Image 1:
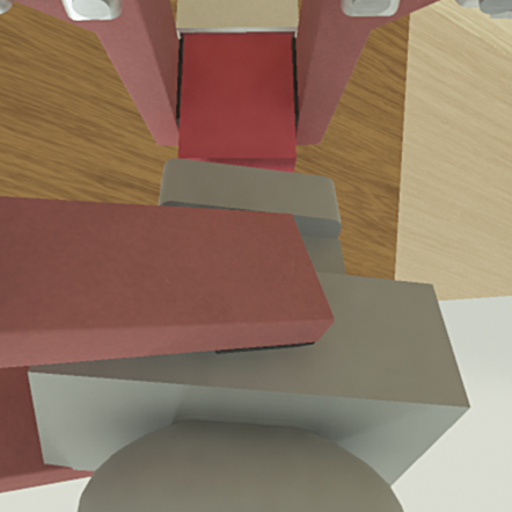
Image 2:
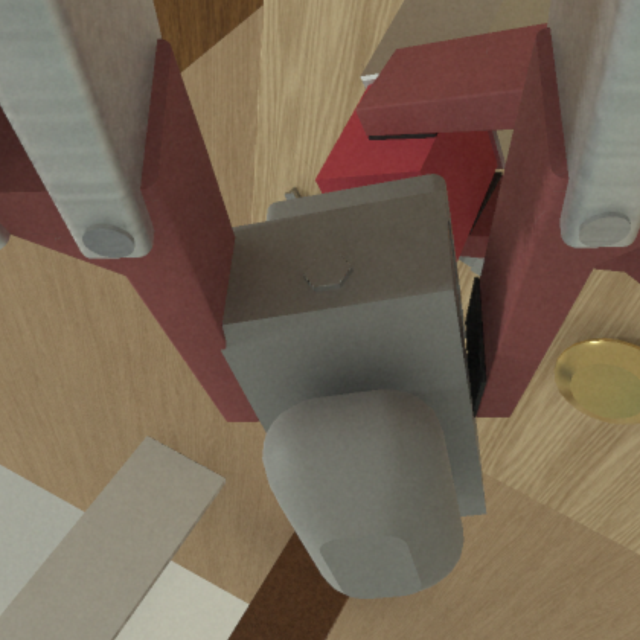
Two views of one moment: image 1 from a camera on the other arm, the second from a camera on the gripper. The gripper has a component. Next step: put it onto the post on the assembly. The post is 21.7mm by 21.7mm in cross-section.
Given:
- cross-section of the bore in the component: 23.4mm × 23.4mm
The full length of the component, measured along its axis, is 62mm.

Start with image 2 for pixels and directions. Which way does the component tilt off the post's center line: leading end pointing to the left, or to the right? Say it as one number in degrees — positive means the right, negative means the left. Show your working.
Leading end at [370, 257]
50 mm back along its center line: [372, 493]
If it were straight, that would be at [254, 494]
The difference has a component of 100.6 px to the right
At about 6.72 px/mm, that's 100.6 / 6.72 = 15.0 mm
Its tail end leans asin(15.0 / 50) = 17° that way, so its leading end points to the left
So: -17
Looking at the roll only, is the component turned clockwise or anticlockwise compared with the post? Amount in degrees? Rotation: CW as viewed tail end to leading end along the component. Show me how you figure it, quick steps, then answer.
Across its leading end, its midline runs from [289, 270] to [454, 243]
Matched to the post, that would run from [295, 281] to [451, 231]
So it's rolled about 11° clockwise
So: 11° clockwise
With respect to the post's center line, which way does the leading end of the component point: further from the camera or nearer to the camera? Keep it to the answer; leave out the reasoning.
further
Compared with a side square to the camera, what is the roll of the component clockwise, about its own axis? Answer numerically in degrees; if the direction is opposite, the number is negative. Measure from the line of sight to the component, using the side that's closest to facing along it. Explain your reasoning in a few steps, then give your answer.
Across its leading end, its midline runs from [289, 270] to [454, 243]
Square to the camera, that would run from [286, 258] to [454, 256]
So it's rolled about 11° anticlockwise
So: -11
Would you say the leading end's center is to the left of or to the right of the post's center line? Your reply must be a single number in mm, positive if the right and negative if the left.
+0.1
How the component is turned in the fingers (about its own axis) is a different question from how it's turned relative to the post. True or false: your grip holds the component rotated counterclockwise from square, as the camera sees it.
True
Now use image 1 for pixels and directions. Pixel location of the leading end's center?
[237, 223]
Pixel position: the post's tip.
[238, 181]
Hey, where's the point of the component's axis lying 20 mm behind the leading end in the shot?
[238, 314]
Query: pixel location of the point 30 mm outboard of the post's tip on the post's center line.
[237, 337]
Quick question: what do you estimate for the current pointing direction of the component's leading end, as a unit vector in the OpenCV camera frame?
[0.00, -0.67, 0.74]
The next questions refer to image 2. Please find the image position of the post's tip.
[387, 222]
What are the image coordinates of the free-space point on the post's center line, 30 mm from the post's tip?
[326, 347]
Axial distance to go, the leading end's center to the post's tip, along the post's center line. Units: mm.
9.0 mm
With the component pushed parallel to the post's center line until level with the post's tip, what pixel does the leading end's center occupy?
[387, 222]
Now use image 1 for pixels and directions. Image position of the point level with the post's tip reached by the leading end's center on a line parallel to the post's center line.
[238, 181]
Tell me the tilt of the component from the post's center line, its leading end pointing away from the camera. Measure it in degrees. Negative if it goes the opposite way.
+23
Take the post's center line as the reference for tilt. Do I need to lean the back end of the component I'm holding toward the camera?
No.
